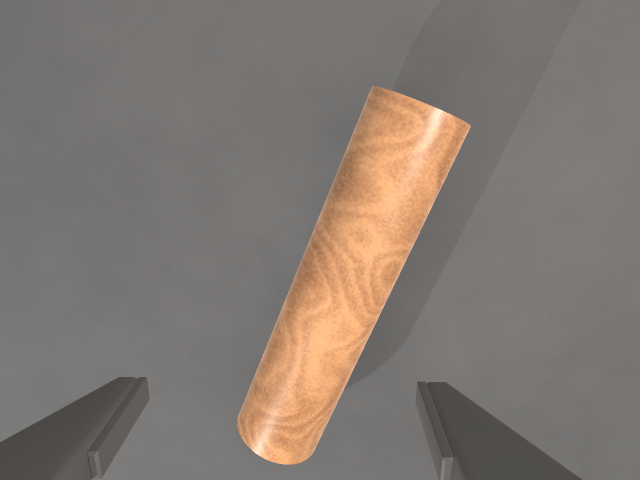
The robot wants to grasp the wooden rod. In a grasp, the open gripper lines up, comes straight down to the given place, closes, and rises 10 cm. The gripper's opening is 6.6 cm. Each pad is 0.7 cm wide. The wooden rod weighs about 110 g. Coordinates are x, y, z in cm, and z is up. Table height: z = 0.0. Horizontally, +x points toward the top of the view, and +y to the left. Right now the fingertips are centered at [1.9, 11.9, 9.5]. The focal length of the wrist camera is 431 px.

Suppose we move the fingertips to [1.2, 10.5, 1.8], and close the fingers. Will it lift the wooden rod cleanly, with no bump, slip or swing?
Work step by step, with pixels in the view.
Open fingertips: [256, 289] and [412, 291]
Their height above the table: 1.8 cm
Way in: clear.
The fingers overlap it by 2.1 cm from their tips.
Width at the pads: 4.3 cm
Once gripped, the pads press on it about 20° from head-on.
Weight: about 110 g
Center of mass: [340, 287], 0.2 cm horizontally from the middle of where it's gripped
The pads can hold that.
Answer: Yes.

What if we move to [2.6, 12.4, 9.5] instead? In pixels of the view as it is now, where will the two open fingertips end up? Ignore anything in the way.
[127, 363] and [398, 367]

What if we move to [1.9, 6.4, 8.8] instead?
[367, 373] and [621, 377]

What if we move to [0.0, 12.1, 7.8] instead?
[169, 409] and [392, 412]

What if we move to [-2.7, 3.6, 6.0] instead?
[435, 442] and [623, 445]

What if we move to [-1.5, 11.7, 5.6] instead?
[207, 403] and [392, 406]

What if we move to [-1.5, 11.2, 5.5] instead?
[224, 401] and [408, 403]

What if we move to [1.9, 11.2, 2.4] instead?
[236, 279] and [399, 281]
